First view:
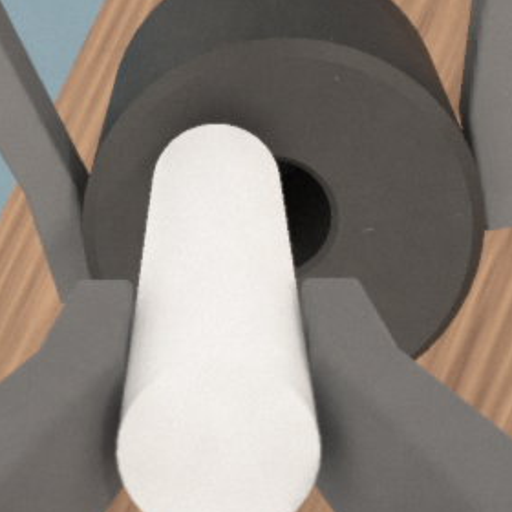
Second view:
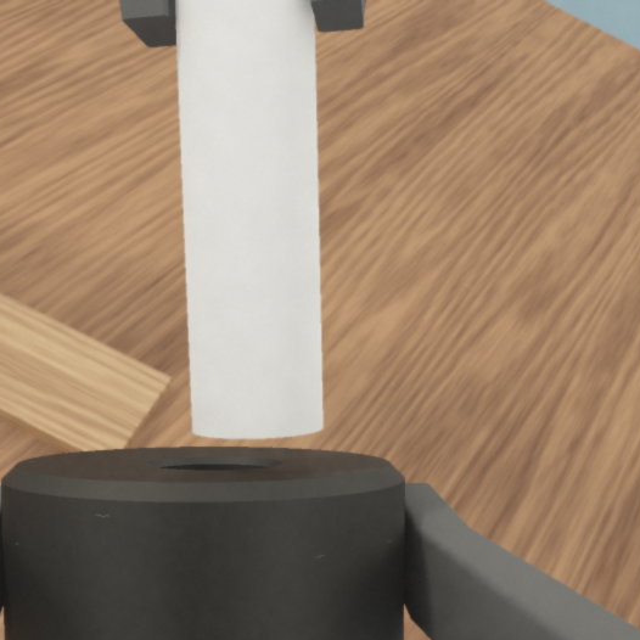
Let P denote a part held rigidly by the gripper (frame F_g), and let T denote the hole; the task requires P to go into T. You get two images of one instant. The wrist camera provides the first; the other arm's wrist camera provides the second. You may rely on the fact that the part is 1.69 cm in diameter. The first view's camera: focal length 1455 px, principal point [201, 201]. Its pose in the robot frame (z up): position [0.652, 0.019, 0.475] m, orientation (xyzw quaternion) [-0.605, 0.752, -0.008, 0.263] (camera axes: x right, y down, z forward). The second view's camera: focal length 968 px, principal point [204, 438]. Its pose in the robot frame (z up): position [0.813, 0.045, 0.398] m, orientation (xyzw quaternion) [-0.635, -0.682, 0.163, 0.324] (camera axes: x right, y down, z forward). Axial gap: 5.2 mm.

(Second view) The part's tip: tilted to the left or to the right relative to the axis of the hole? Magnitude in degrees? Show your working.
Tip at [257, 429]
50 mm back along its center line: [245, 22]
If it were straight, that would be at [256, 32]
The difference has a component of 12.4 px to the left
At about 8.08 px/mm, that's 12.4 / 8.08 = 1.5 mm
Its tail end leans asin(1.5 / 50) = 2° that way, so its tip points to the right
So: 2° right
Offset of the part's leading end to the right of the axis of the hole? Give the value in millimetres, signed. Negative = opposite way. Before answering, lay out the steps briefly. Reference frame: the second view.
Tip at [257, 429], hole at [213, 463]
Gap along the axis ≈ 5.2 mm
Pushed straight in, it lands at [257, 469]
Its miss has a component of 44.2 px to the right
Scale that way ≈ 7.46 px/mm
Offset = 44.2 / 7.46 = 5.9 mm
So: 5.9
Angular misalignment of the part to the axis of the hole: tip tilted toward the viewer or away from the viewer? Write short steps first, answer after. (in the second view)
If it were straight, the part would be seen about 86° from end-on
It's seen about 82° from end-on
Its tail end leans 86 - 82 = 4° toward the viewer, so its tip points away from the viewer
So: Away
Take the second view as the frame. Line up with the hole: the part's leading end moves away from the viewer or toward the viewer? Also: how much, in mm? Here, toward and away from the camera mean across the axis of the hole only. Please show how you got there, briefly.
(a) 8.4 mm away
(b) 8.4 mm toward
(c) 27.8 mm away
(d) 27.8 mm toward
The second view: tip at [257, 429], hole at [213, 463]
The first view: tip at [216, 185], hole at [269, 220]
Let g be the gap along the axis, d the offset away from the second view's camera, and s the offset to the right in the second view
s ≈ 5.9 mm
In the second view it looks 4.4 mm out along the axis: 1.0 g + 0.1 d = 4.4
In the first view it looks -5.0 mm out along the axis: 0.39 g + 0.91 d + 0.1 s = -5.0
Solving: g = 5.2 mm, d = -8.4 mm
So: a
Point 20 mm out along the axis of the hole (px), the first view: [272, 283]
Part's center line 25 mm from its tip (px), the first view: [216, 248]
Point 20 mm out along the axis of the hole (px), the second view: [212, 317]
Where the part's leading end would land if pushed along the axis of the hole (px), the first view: [216, 171]
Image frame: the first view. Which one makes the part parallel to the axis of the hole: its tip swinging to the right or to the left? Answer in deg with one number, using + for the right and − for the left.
1
